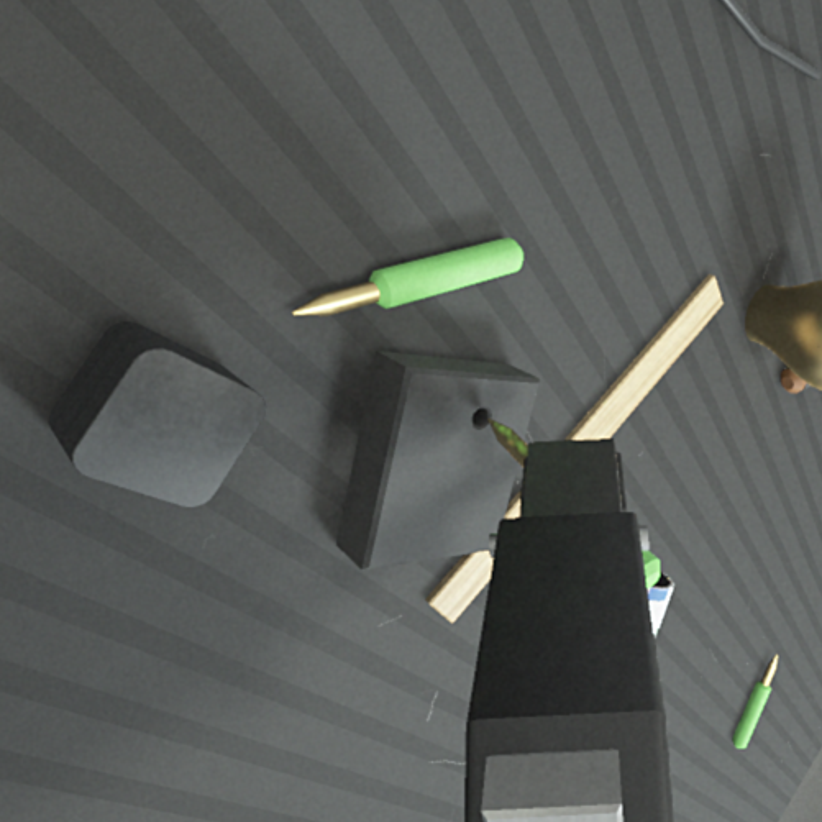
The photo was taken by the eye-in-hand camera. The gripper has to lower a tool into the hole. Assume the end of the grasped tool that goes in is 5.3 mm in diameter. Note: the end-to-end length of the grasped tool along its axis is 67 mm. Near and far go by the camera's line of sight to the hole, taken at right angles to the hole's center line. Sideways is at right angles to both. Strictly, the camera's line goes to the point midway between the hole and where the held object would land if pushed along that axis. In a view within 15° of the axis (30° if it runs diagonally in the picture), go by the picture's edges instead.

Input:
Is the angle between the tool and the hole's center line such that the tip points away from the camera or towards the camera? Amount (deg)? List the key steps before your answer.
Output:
If it were straight, the tool would be seen about 43° from end-on
It's seen about 52° from end-on
Its back end leans 52 - 43 = 9° away from the camera, so its tip points towards the camera
=> towards, 9°
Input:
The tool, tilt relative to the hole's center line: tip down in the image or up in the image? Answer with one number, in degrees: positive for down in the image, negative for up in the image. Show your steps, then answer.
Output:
Tip at (488, 419)
50 mm back along its center line: (602, 533)
If it were straight, that would be at (615, 488)
The difference has a component of 45.6 px down in the image
At about 4.13 px/mm, that's 45.6 / 4.13 = 11.0 mm
Its back end leans asin(11.0 / 50) = 13° that way, so its tip points up in the image
=> -13
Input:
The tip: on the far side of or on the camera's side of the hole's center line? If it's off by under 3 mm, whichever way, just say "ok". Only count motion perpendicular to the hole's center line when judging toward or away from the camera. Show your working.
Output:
Tip at (488, 419), hole at (481, 417)
Gap along the axis ≈ 2.7 mm
Pushed straight in, it lands at (483, 416)
Its miss has a component of 0.6 px away from the camera
Scale that way ≈ 2.59 px/mm
Offset = 0.6 / 2.59 = 0.2 mm
=> ok
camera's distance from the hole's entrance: 20.6 cm
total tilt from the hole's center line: 15°
